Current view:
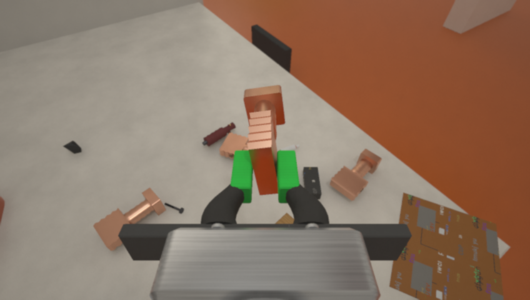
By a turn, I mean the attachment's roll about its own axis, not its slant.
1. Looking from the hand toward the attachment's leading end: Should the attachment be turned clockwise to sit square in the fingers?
Yes
